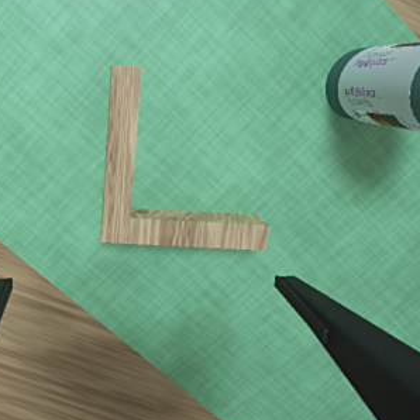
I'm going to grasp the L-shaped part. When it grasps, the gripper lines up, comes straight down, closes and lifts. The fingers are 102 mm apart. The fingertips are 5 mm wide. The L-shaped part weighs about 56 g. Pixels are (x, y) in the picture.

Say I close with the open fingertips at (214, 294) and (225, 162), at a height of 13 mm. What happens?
It's held firmly, and lifts cleanly.
